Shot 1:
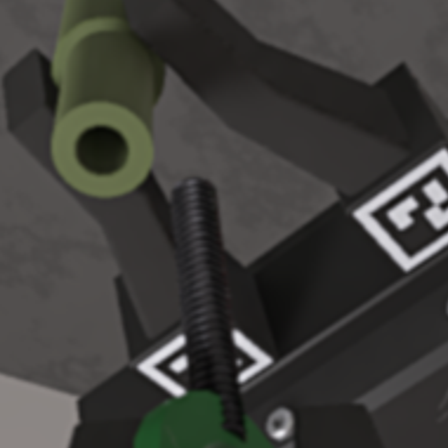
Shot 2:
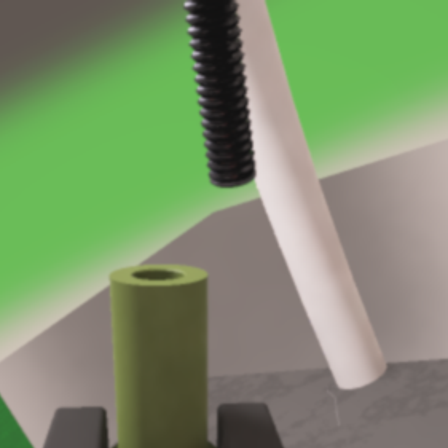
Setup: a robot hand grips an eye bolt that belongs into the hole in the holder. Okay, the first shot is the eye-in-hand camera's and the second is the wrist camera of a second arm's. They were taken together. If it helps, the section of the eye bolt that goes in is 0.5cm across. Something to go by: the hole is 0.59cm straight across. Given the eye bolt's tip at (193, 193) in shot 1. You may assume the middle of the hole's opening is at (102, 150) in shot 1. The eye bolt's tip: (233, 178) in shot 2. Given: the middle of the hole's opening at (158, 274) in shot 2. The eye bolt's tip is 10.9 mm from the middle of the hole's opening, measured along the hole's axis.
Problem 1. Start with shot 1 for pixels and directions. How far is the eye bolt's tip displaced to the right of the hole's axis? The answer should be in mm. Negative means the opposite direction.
9.7
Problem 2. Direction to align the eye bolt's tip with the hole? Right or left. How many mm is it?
9.7 mm left
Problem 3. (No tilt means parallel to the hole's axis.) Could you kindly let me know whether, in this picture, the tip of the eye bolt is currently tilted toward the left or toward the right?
The tip is tilted toward the left.
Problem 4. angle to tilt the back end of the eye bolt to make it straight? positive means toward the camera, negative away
+18°
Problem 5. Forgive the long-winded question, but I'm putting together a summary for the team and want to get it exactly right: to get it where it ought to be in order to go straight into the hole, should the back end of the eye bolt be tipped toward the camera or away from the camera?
Toward
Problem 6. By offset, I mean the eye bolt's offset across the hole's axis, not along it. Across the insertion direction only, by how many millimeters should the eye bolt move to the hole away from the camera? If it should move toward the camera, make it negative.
+0.8 mm
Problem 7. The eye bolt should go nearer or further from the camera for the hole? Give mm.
Further, 0.8 mm.
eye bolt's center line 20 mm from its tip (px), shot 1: (210, 347)
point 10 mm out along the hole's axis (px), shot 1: (98, 192)
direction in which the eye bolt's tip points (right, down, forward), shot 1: [-0.11, -0.84, 0.54]
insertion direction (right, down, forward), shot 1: [-0.07, -0.63, 0.78]
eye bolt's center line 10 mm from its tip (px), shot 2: (220, 75)
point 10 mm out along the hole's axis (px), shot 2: (156, 182)
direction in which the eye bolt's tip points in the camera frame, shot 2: [0.14, 0.77, 0.62]
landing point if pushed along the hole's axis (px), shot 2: (232, 285)
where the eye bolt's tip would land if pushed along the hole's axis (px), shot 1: (191, 148)
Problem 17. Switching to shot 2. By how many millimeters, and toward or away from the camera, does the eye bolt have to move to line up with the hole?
5.6 mm away from the camera.
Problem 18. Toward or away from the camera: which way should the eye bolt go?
Away from the camera
